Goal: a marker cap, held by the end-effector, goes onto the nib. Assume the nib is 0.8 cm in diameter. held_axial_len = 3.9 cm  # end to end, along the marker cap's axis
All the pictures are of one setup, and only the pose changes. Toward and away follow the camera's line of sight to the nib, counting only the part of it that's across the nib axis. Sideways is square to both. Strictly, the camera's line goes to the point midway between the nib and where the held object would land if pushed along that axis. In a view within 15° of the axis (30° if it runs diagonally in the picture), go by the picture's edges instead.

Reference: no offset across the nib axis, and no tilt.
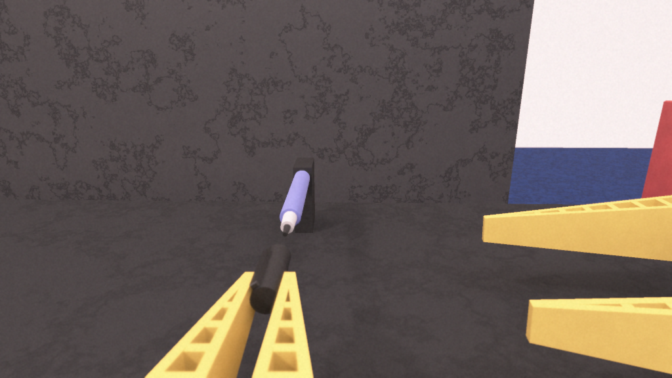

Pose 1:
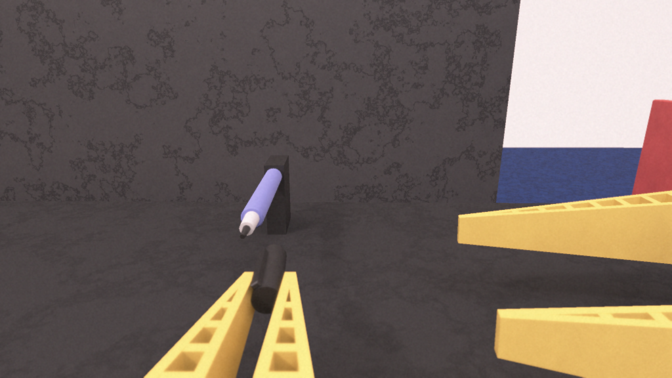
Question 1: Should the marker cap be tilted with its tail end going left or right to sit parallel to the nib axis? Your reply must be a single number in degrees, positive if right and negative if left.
-3
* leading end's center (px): [274, 255]
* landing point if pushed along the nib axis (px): [276, 247]

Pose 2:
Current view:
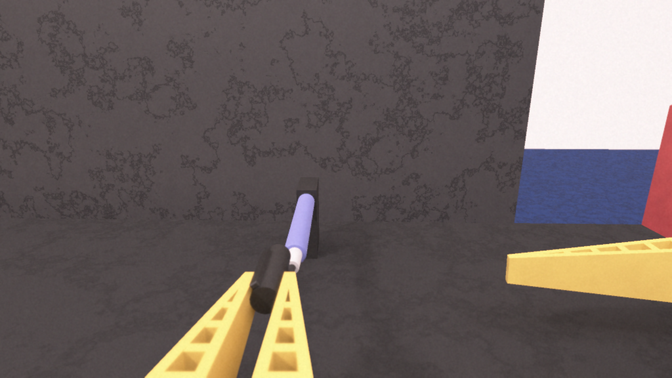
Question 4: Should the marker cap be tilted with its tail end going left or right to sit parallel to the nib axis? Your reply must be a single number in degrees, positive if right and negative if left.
0
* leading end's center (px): [278, 255]
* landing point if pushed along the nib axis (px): [278, 255]

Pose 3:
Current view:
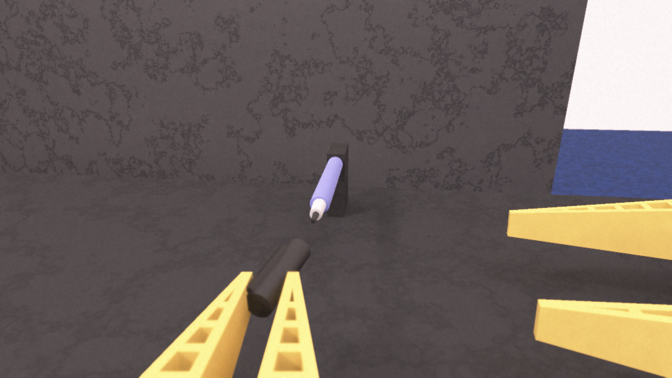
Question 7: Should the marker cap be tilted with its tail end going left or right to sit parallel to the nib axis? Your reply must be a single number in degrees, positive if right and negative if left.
10
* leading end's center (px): [299, 249]
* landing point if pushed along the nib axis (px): [313, 214]

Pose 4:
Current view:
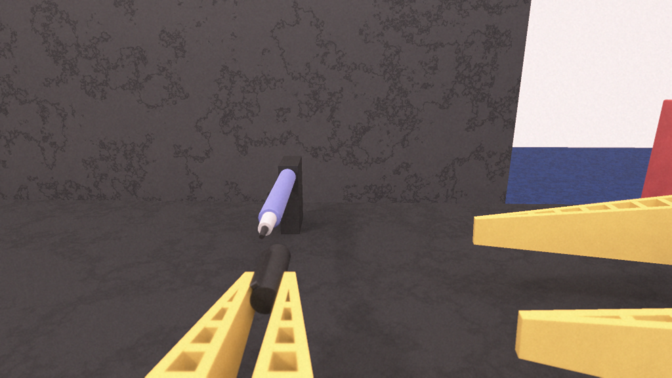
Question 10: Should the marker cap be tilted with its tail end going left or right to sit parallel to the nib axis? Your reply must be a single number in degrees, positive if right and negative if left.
0
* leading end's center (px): [278, 255]
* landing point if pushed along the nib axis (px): [281, 244]

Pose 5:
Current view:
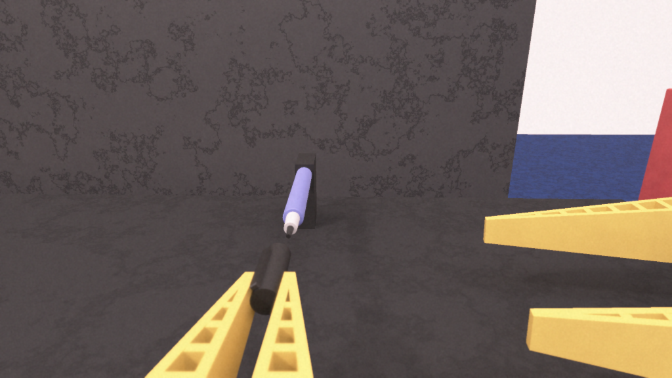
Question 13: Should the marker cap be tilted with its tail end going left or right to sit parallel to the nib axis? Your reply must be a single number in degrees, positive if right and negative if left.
0
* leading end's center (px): [278, 253]
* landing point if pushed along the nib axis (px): [285, 230]

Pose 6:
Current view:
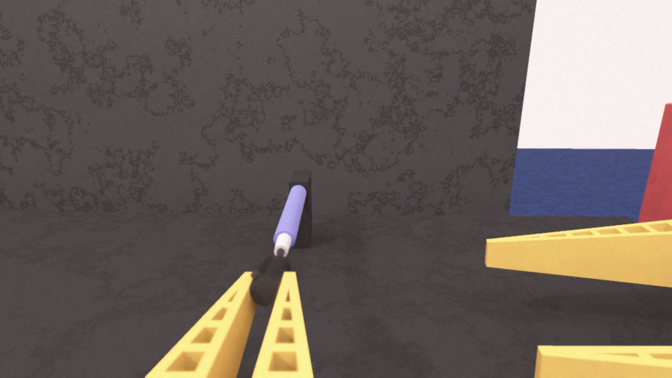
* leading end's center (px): [278, 267]
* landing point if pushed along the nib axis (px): [281, 256]
